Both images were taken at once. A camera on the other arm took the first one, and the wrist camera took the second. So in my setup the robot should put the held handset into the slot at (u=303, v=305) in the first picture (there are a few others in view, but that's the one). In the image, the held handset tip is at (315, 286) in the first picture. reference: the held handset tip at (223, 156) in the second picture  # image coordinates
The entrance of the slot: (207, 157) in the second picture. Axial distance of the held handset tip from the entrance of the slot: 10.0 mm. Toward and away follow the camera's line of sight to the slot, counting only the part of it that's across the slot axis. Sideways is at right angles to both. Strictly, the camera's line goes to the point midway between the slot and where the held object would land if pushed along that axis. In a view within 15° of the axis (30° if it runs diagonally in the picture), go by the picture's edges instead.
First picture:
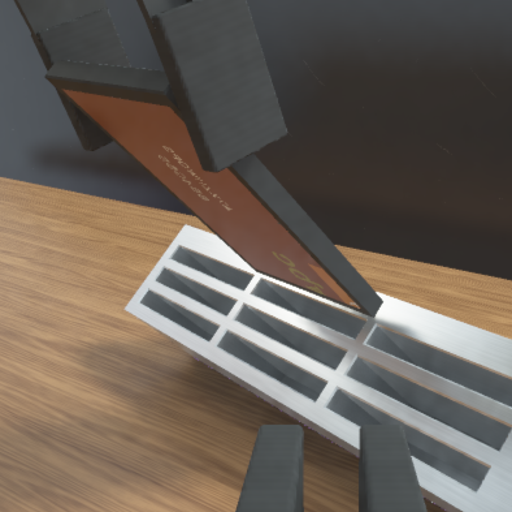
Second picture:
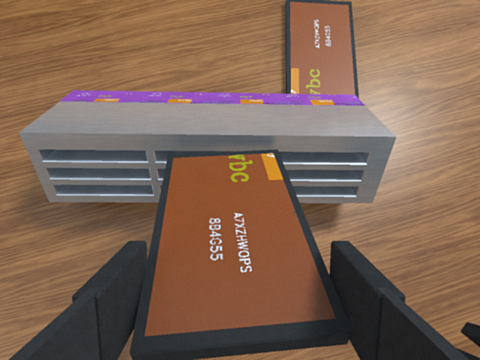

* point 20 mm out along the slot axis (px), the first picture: (274, 279)

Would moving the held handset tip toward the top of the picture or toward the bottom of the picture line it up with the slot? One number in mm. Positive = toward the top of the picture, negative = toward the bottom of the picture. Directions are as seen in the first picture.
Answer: -8.9

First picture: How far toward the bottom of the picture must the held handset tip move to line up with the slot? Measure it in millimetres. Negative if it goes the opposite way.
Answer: 8.9
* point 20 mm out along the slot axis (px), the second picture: (204, 174)
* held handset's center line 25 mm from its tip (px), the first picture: (281, 251)
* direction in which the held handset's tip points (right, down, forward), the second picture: [-0.09, -0.58, 0.81]

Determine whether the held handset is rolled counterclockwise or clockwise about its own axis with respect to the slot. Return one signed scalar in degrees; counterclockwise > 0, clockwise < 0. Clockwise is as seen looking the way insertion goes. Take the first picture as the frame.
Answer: 1
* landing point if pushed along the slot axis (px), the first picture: (329, 299)

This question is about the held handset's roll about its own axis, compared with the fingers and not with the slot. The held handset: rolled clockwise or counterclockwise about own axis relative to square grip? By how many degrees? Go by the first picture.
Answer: 0 degrees
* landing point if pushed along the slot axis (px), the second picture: (224, 148)
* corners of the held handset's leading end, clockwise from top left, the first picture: (266, 260), (382, 303), (374, 317), (258, 272)

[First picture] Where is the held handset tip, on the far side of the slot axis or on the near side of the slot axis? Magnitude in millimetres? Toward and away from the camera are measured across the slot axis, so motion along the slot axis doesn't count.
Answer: 9.0 mm to the near side

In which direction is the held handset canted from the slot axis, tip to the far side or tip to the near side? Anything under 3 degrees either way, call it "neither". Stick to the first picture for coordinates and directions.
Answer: far side

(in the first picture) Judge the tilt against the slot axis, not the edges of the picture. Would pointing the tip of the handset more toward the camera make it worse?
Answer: No
